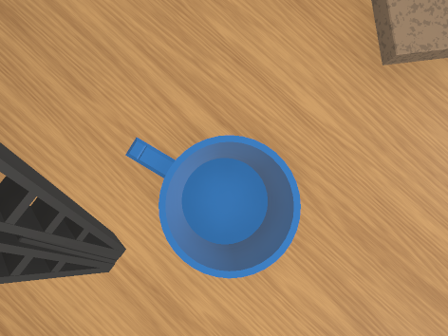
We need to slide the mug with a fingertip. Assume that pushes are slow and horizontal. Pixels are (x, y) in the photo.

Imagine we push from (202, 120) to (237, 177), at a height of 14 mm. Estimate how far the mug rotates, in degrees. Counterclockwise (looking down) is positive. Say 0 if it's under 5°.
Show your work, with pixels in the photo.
In the photo, it goes mostly down.
The center of mass is at (218, 197).
The push's line passes right of the center of mass.
Pushing down, right of the center of mass, turns it clockwise.
Answer: -16
